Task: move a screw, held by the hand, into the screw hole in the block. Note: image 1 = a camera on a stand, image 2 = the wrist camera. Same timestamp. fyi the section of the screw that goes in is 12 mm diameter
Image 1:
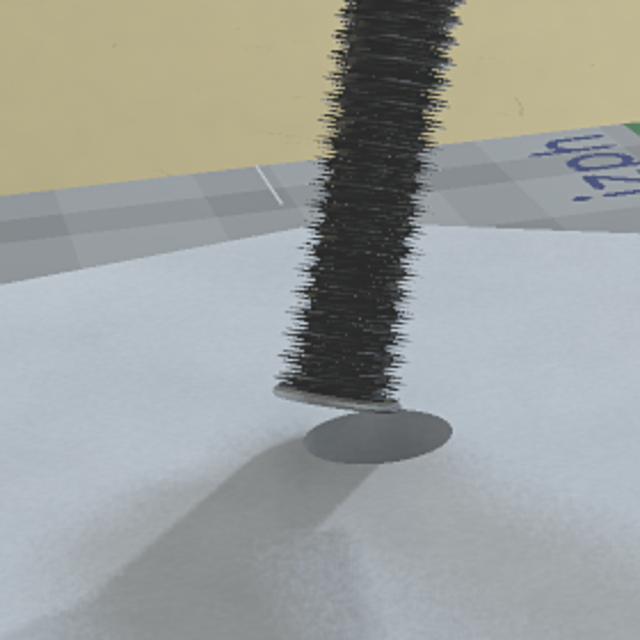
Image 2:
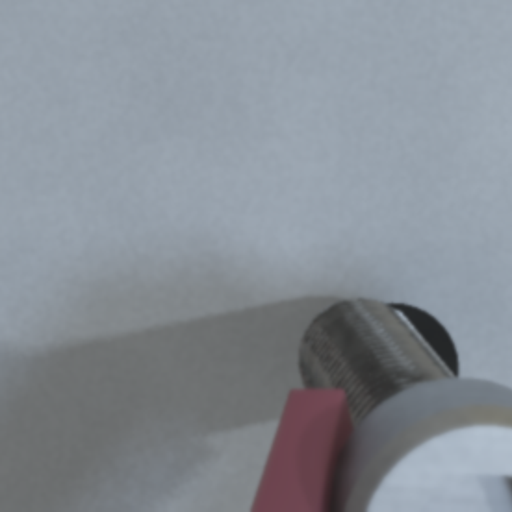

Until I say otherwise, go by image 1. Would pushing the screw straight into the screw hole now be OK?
No. Tilt the screw's back end 13° left and 16° closer to the camera, pivoting on its tip. Move the screw 3.5 mm right and 1.1 mm farther from the camera. Then guide it straight in.
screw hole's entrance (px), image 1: (378, 436)
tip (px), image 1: (336, 404)
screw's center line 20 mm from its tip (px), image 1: (372, 180)
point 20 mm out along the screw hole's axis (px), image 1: (366, 220)
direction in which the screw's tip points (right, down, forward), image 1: [-0.15, 0.98, -0.16]
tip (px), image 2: (356, 353)
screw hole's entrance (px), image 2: (394, 367)
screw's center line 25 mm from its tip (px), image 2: (395, 414)
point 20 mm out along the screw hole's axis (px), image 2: (349, 414)
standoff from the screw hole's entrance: 3.7 mm
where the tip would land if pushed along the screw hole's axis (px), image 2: (364, 345)
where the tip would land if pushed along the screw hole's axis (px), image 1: (338, 444)
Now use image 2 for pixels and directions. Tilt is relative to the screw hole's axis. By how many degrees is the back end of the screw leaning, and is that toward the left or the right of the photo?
20°, toward the right.
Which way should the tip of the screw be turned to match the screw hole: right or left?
Right
